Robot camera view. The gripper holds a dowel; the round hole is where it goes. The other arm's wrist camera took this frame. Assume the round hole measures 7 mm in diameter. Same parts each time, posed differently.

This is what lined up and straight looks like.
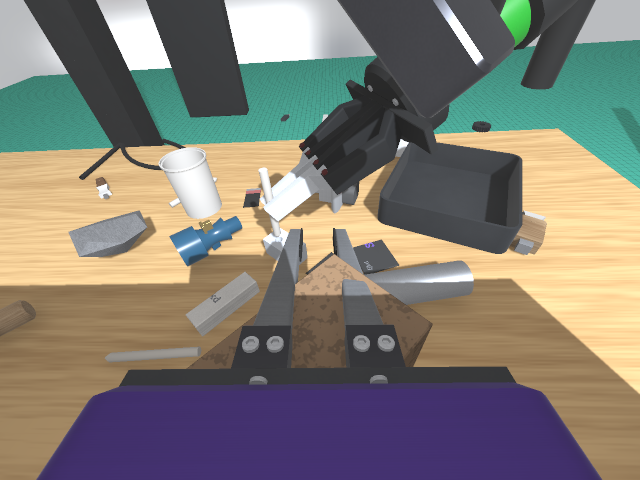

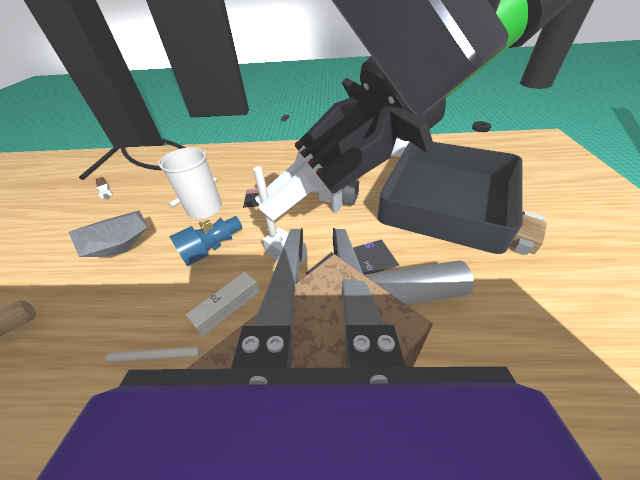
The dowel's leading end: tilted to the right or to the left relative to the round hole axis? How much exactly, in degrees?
0°
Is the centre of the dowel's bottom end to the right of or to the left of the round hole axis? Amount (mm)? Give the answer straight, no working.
3.5 mm left
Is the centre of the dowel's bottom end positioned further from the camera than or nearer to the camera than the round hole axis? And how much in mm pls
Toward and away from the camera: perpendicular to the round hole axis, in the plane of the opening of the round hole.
0.4 mm nearer
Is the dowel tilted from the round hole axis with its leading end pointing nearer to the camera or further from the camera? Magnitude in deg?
0°
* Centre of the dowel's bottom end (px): [273, 236]
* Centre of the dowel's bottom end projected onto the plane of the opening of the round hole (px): [274, 240]

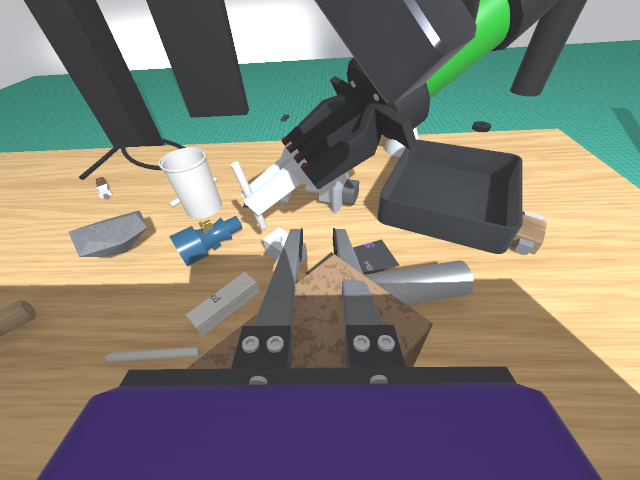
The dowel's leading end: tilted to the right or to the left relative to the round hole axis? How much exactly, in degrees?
7° right
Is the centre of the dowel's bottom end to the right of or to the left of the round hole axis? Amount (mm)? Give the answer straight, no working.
9.8 mm left
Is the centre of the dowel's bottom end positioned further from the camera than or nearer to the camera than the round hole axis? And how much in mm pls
6.2 mm further
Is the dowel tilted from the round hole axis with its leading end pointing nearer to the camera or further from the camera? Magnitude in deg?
1° further
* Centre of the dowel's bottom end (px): [264, 229]
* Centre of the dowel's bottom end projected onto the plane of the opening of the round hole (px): [266, 237]

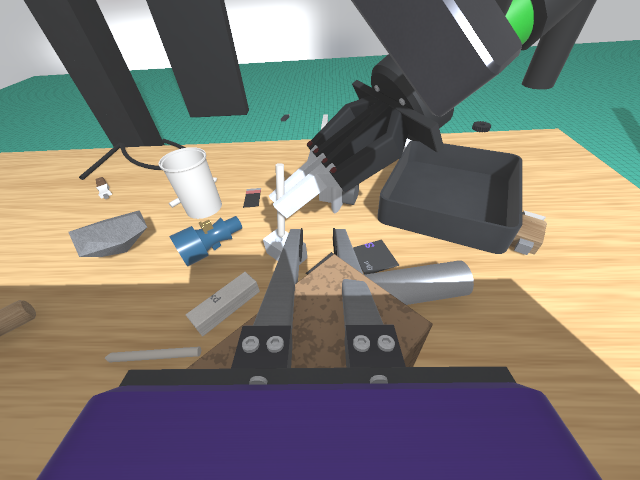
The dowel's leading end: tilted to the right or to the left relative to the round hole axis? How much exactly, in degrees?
9° left
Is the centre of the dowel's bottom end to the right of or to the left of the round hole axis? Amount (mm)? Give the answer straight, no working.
2.8 mm right
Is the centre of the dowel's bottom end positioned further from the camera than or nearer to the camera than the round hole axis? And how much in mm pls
0.3 mm further
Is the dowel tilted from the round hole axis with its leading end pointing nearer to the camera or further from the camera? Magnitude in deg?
7° nearer
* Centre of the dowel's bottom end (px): [281, 237]
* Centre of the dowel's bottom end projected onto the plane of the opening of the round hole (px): [281, 238]

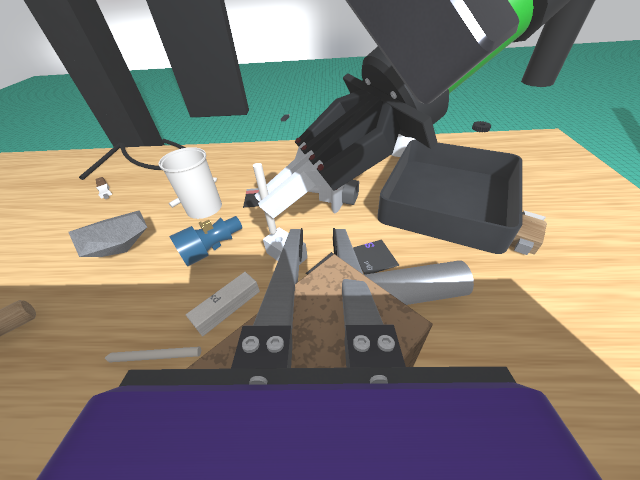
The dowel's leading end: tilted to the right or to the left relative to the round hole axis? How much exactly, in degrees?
0°
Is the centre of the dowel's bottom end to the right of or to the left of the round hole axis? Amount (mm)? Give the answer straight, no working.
3.1 mm left
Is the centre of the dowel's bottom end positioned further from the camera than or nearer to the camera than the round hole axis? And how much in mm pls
1.8 mm nearer
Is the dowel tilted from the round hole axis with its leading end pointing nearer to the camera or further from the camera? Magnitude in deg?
0°
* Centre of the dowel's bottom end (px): [273, 234]
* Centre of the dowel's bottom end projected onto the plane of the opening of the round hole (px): [275, 241]
